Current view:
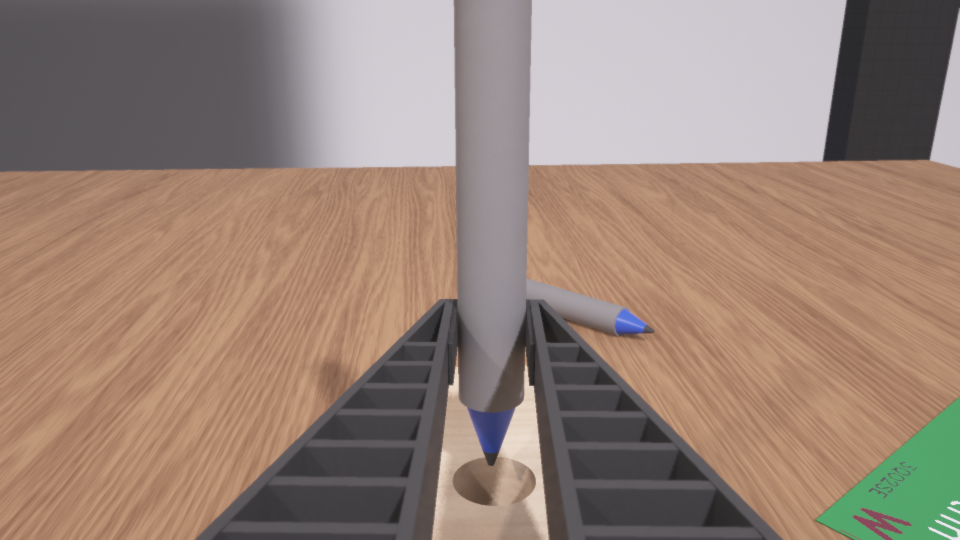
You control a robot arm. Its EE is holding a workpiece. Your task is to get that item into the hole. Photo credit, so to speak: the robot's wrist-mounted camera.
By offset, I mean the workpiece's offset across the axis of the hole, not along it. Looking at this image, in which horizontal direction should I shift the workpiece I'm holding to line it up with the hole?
To the right.
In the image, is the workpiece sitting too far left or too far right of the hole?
Left
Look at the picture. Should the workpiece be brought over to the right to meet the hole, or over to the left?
right
